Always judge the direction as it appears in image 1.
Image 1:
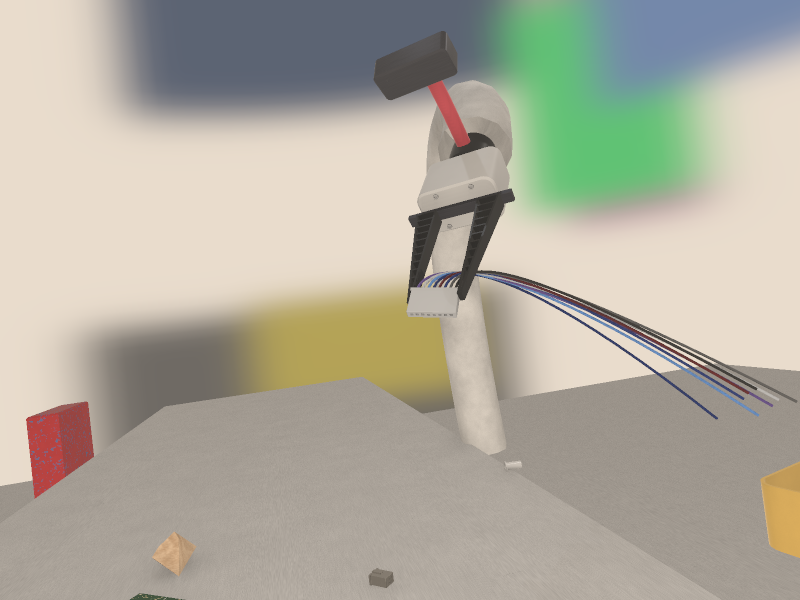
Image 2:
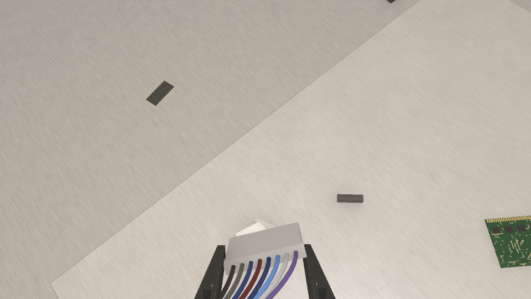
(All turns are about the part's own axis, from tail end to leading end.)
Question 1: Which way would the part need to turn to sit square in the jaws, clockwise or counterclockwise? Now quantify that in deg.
Counterclockwise, 14 degrees

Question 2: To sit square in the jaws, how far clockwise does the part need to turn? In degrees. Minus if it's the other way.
-14
